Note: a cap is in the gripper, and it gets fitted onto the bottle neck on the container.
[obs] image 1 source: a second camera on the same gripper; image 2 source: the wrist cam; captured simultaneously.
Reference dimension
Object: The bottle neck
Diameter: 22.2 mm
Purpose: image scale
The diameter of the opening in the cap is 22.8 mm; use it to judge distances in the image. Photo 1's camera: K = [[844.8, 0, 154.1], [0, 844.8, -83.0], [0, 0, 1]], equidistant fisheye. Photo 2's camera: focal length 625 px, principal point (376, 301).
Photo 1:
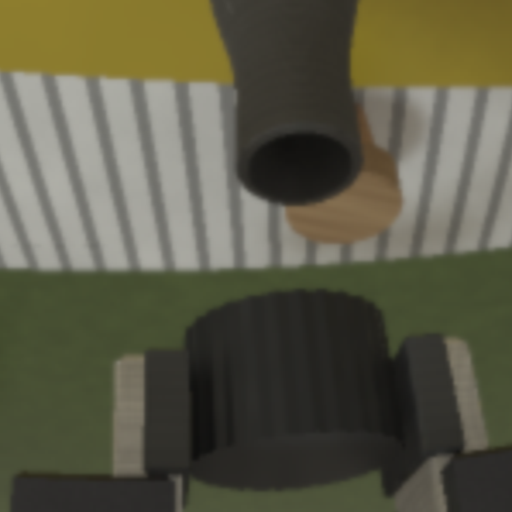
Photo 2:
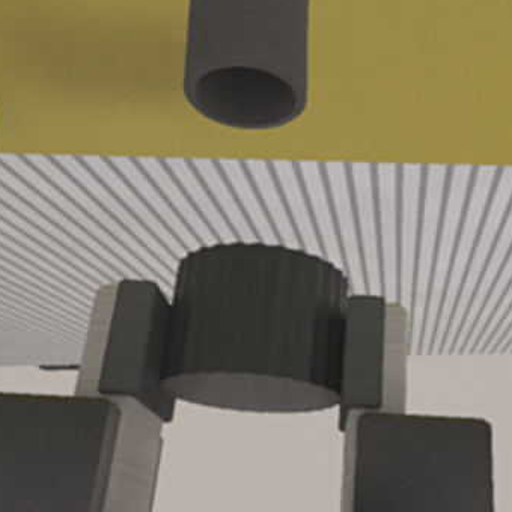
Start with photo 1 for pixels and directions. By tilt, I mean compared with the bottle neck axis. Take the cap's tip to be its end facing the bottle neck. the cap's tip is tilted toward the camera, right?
yes
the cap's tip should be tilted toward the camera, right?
no
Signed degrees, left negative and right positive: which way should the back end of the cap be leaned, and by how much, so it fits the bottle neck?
-3°
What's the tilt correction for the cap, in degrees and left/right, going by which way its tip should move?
3° right
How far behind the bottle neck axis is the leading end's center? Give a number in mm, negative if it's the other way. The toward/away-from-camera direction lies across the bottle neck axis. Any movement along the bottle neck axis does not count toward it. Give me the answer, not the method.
-2.6
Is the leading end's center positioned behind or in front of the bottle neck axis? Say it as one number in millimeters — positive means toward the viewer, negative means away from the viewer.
2.6
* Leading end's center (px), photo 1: (284, 334)
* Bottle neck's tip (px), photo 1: (299, 168)
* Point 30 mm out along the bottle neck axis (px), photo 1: (310, 317)
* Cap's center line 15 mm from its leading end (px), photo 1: (293, 430)
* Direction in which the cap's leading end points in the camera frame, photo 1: [0.00, -0.60, 0.80]
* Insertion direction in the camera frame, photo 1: [0.07, -0.53, 0.84]
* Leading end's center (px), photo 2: (265, 279)
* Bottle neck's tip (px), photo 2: (246, 98)
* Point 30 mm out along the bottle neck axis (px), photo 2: (239, 252)
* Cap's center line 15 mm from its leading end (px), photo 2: (255, 364)
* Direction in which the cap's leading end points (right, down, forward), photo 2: [0.04, -0.93, 0.36]
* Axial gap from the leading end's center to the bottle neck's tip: 34.2 mm
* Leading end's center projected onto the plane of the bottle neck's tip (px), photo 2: (270, 105)
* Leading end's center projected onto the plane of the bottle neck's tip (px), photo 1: (276, 160)
